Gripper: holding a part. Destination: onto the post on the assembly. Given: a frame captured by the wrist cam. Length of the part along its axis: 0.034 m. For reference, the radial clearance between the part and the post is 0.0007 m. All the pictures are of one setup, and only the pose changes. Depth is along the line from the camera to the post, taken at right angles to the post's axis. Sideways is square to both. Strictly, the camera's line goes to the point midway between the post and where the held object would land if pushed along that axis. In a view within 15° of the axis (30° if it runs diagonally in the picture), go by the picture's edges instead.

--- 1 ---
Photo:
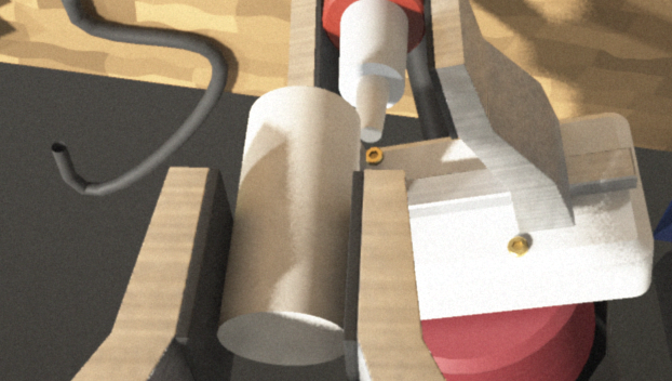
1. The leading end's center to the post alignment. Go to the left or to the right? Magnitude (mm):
9.9 mm right

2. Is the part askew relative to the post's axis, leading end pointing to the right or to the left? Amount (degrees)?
0°

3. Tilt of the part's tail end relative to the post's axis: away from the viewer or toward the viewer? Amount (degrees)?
5° away
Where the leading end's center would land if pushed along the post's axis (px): [309, 86]

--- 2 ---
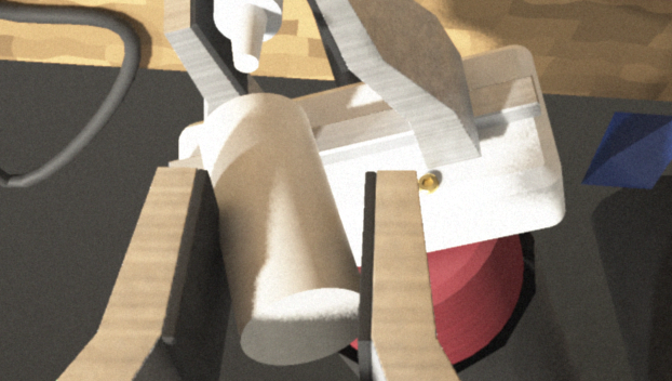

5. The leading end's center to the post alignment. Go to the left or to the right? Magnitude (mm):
1.6 mm left

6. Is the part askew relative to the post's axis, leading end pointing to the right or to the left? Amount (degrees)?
12° left

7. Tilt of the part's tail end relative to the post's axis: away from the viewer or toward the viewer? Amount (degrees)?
4° toward
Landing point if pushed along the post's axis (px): [256, 68]

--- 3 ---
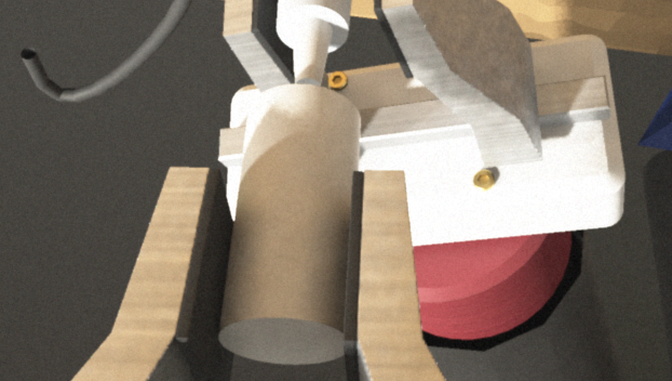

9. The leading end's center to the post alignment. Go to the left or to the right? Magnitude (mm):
0.0 mm

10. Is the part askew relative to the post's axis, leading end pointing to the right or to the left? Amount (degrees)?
0°

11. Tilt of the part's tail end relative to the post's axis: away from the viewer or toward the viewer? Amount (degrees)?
0°
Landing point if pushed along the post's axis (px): [307, 85]

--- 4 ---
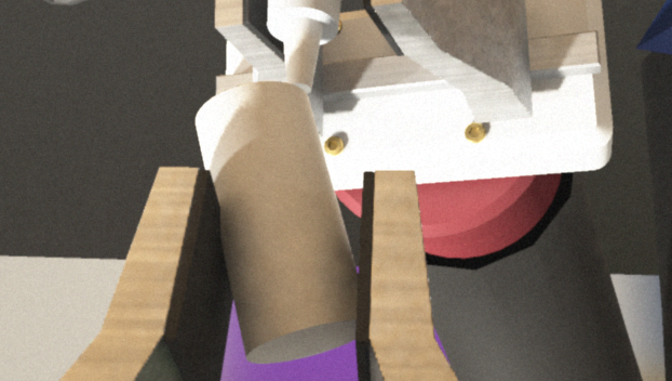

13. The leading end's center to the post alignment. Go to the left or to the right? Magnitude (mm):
6.4 mm right

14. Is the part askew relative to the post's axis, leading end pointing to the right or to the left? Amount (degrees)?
17° left

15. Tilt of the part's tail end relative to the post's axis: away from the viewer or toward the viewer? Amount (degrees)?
4° toward
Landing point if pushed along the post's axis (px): [256, 66]

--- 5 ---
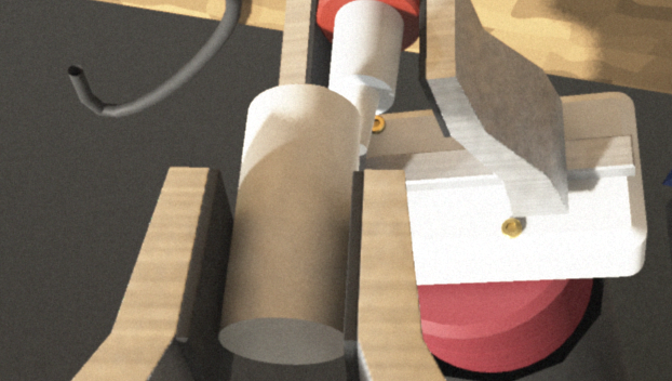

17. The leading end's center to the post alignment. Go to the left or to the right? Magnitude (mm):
8.2 mm right

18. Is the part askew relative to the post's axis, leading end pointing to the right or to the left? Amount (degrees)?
3° left

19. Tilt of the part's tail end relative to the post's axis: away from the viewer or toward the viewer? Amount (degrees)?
0°
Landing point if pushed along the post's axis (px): [308, 93]

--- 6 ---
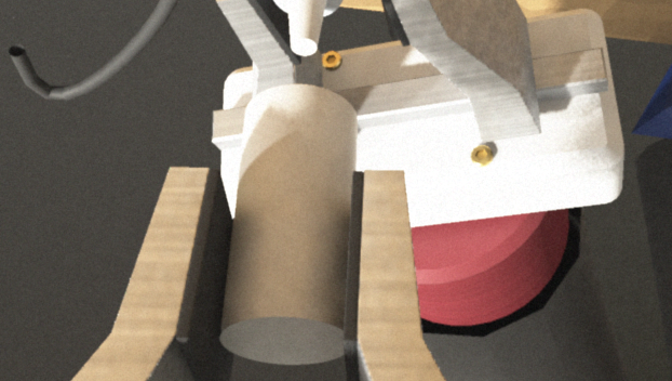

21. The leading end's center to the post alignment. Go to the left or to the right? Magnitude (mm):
0.4 mm left

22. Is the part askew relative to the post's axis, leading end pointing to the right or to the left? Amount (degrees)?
0°

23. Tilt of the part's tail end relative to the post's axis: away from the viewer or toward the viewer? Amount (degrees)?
0°
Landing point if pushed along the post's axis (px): [305, 70]

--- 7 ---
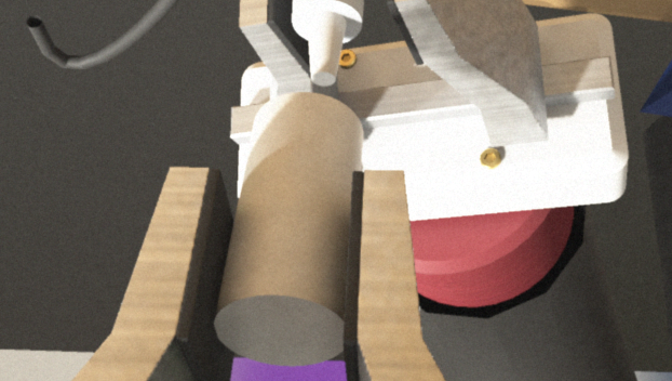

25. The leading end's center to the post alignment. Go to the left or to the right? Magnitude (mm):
1.6 mm right

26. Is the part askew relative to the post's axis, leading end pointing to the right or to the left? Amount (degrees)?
2° right

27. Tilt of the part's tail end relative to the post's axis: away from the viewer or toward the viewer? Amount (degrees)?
13° toward
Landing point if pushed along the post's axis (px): [312, 79]

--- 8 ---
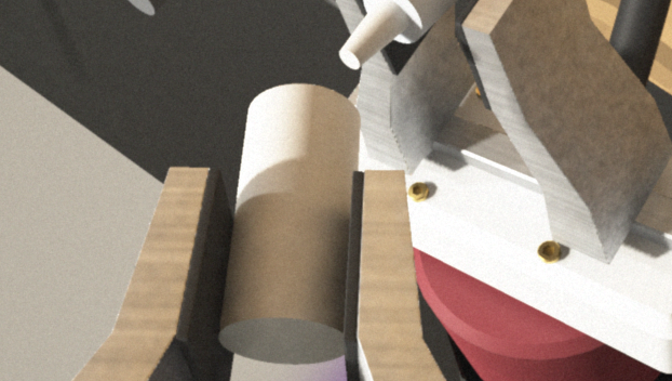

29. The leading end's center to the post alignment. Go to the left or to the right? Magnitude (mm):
1.1 mm left

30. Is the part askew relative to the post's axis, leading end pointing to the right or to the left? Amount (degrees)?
30° left

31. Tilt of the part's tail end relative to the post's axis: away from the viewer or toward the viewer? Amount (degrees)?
19° toward
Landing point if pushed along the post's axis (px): [352, 67]
